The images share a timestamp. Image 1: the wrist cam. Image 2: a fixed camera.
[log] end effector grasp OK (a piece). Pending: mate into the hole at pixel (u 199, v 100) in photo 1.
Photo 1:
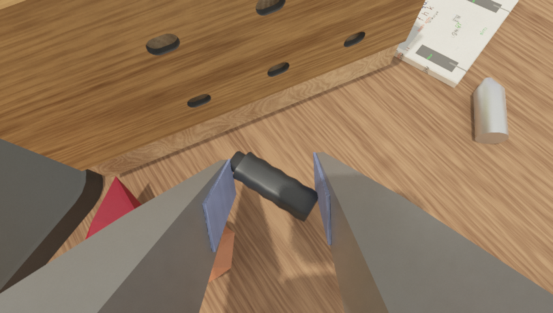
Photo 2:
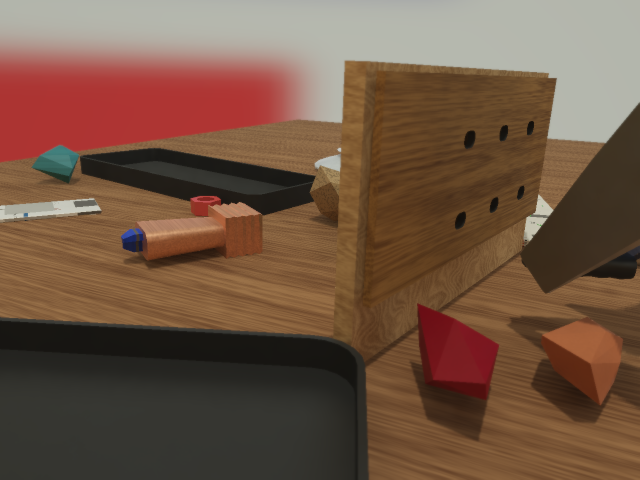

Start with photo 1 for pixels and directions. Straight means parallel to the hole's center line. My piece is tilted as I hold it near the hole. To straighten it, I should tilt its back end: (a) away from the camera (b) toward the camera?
a

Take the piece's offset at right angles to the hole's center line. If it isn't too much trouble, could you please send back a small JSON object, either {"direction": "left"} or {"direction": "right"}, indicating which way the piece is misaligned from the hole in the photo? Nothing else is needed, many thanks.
{"direction": "right"}

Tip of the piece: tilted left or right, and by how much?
Left by 34°

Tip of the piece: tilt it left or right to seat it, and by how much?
Right by 34°

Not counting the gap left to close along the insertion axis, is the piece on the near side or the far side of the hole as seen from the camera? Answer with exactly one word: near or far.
far

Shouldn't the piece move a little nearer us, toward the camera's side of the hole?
Yes
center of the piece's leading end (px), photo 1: [233, 159]
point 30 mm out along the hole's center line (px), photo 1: [220, 158]
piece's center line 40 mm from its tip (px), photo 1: [310, 207]
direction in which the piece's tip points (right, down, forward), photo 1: [-0.83, -0.49, 0.25]
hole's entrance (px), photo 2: [460, 220]
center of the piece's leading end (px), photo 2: [525, 258]
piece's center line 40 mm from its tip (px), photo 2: [626, 265]
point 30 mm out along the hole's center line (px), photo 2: [532, 235]
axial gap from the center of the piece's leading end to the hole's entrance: 28 mm
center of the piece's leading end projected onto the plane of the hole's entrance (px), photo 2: [461, 244]
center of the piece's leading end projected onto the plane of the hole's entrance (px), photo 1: [214, 110]

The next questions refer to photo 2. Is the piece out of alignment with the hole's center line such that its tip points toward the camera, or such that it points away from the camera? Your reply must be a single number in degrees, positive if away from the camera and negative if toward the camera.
-33

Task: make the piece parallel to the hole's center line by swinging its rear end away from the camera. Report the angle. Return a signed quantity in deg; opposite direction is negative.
-33
